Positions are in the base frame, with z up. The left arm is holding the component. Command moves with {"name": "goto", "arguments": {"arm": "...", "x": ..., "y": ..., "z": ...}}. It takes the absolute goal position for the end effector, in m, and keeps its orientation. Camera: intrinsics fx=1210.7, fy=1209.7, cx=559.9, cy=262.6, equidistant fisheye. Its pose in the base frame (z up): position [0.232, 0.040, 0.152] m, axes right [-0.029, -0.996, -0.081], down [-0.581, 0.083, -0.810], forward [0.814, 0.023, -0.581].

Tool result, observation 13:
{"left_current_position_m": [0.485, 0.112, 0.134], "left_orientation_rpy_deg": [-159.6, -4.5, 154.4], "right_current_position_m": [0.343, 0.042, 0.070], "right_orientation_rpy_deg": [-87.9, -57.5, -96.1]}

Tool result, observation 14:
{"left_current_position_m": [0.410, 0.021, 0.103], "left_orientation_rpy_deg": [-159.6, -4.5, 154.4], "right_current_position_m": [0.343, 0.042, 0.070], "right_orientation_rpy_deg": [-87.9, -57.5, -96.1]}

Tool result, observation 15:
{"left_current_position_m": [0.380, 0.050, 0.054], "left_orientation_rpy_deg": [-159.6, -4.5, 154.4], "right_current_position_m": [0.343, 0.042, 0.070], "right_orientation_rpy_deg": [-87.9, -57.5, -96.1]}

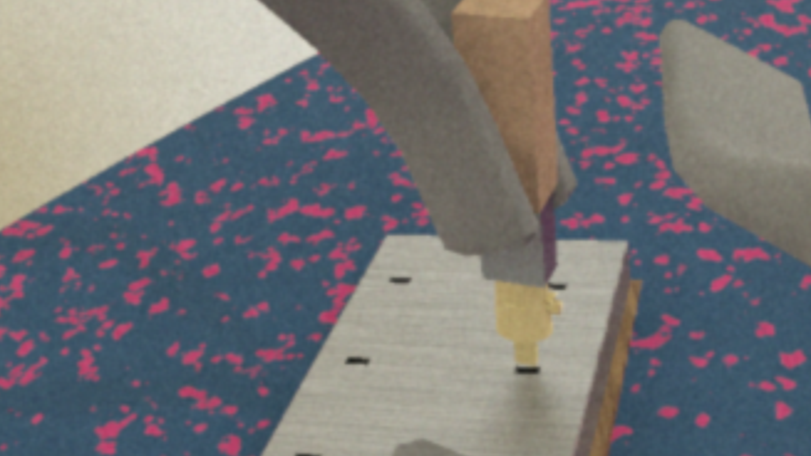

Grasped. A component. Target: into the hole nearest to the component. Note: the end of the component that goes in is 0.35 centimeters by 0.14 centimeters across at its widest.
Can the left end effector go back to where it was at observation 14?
{"name": "goto", "arguments": {"arm": "left", "x": 0.410, "y": 0.021, "z": 0.103}}
